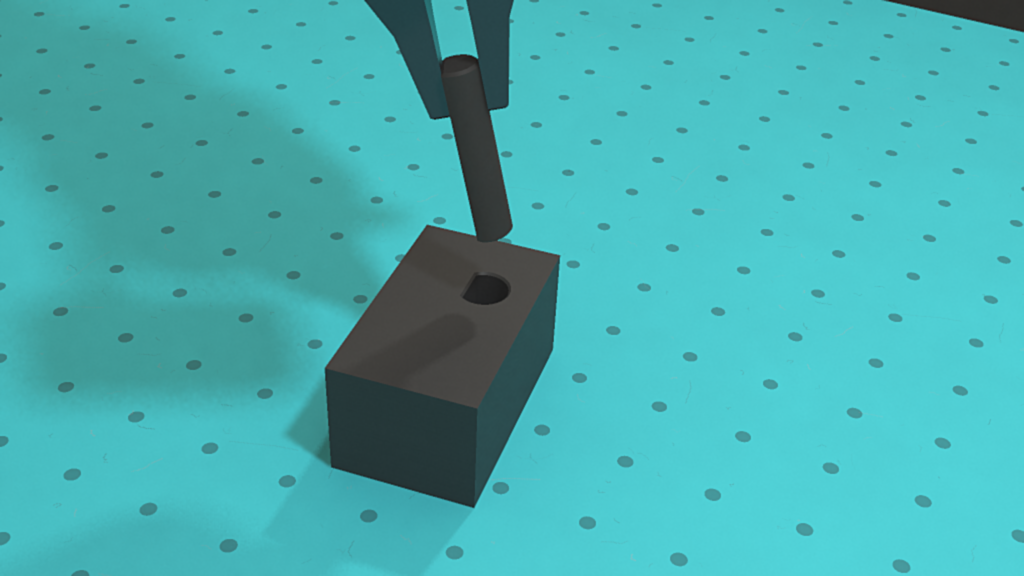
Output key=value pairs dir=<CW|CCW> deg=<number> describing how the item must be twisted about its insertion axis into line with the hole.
dir=CW deg=20

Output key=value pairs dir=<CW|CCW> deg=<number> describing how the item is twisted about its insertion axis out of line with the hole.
dir=CCW deg=20

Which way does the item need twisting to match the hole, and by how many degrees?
Clockwise, 20°

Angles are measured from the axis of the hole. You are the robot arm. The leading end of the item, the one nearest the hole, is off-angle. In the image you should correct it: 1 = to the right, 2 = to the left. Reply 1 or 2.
2

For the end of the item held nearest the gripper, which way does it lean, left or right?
left

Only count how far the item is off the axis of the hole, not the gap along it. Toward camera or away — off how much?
4.4 mm toward the camera.

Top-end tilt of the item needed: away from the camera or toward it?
The top end needs tilting 4° toward the camera.

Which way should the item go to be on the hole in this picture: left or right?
left
